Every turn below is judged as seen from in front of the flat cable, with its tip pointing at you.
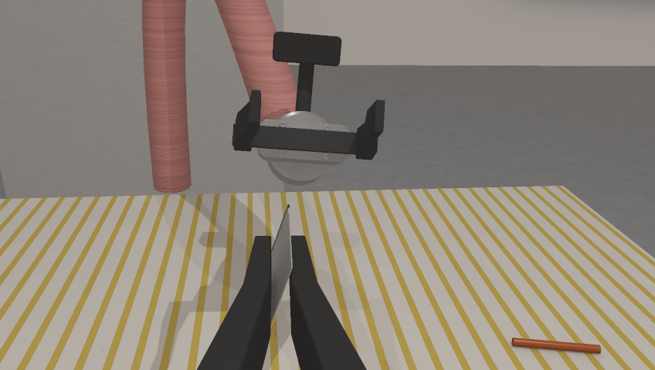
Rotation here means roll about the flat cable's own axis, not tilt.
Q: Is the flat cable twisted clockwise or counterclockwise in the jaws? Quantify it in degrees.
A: counterclockwise, 19 deg
